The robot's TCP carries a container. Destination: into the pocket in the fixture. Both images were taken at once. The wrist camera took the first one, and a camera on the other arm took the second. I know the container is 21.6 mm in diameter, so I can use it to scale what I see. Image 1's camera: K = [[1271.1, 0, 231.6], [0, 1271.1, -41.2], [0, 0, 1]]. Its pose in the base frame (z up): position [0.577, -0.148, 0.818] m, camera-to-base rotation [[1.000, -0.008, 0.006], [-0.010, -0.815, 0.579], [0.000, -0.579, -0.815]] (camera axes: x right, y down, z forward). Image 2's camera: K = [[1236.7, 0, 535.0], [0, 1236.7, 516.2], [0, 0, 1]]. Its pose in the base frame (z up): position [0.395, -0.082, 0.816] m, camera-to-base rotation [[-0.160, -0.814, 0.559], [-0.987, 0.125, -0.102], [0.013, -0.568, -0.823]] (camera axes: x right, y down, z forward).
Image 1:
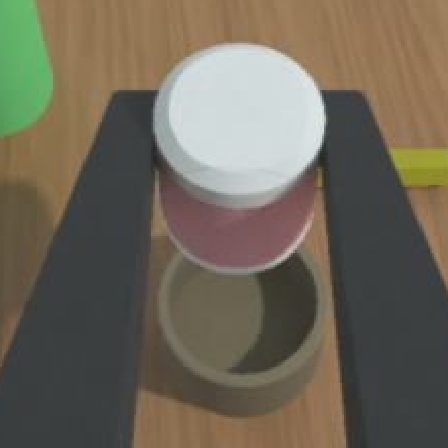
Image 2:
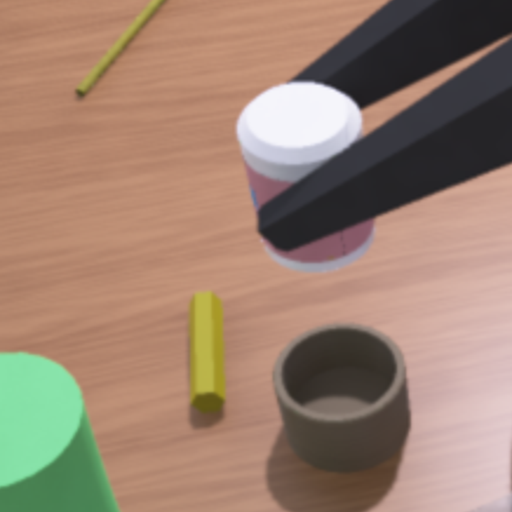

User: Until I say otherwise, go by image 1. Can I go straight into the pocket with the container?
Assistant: Yes. It's lined up and straight, so guide it straight in.
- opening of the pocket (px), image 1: [242, 299]
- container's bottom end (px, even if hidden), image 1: [236, 207]
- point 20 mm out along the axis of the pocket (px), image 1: [243, 252]
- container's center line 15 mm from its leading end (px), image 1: [237, 159]
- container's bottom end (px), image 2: [320, 240]
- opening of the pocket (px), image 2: [339, 370]
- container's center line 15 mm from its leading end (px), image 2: [309, 178]
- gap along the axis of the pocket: 39 mm
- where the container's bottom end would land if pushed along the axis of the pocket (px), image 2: [343, 373]
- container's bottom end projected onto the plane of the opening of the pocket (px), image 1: [236, 304]

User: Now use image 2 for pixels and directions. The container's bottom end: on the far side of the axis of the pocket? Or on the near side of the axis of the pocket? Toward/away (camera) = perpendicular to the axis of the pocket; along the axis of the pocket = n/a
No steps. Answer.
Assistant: near side

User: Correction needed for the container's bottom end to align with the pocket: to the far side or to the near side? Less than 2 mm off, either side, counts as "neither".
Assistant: neither
